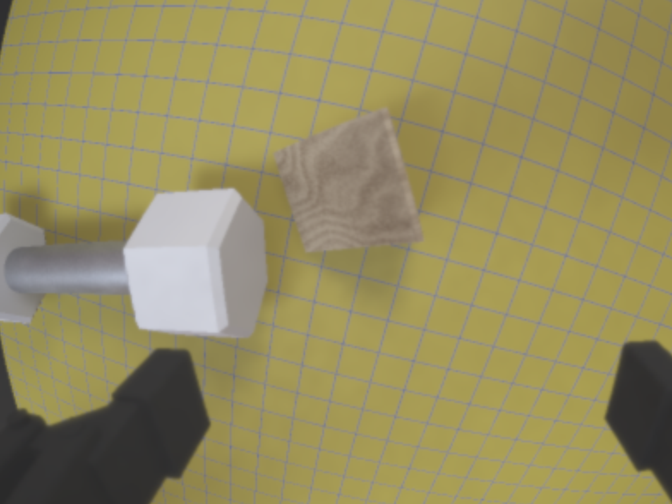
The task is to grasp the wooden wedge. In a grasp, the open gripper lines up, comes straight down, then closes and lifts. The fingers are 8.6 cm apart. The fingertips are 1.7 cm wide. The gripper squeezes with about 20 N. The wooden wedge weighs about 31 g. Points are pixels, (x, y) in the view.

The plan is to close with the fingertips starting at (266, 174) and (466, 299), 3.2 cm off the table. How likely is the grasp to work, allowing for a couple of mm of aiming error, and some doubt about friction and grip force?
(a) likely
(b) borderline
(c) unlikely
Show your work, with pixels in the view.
Way in: clear.
The fingers overlap it by 0.7 cm from their tips.
They meet a corner or a slope.
That's too steep for friction to hold.
Answer: c
